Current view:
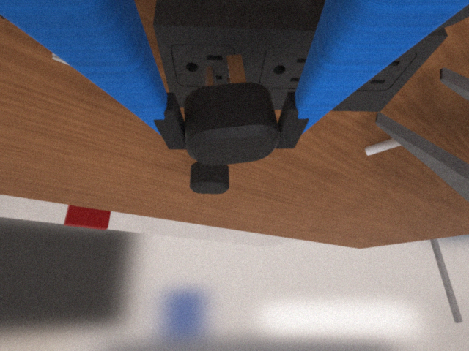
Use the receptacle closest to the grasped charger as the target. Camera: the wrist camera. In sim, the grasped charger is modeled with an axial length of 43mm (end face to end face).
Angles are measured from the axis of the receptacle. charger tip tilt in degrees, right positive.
-6.3
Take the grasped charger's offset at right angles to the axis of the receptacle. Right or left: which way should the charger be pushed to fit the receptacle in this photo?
It should be pushed to the left.
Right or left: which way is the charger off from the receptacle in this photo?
It's off to the right.
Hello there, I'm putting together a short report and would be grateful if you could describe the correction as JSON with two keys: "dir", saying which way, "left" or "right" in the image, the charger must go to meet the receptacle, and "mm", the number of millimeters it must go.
{"dir": "left", "mm": 8.4}
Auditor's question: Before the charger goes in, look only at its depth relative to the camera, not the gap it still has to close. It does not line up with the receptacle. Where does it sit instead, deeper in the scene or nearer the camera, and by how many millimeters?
Nearer the camera, 9.9 mm
